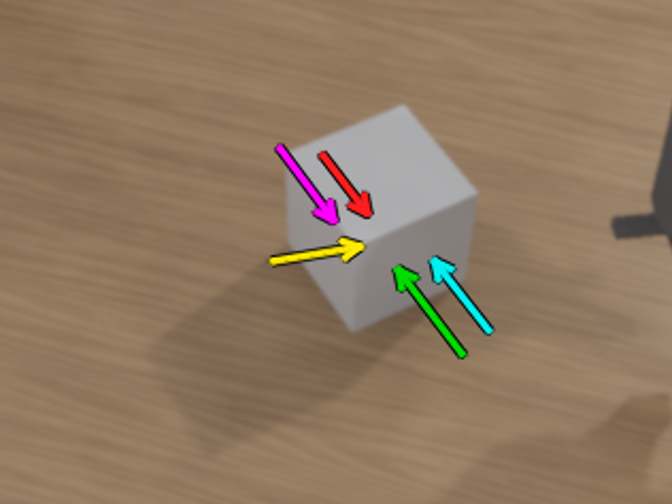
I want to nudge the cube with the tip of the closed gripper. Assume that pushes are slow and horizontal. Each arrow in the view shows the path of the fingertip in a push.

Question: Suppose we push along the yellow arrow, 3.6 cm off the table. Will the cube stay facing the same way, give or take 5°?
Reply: No.
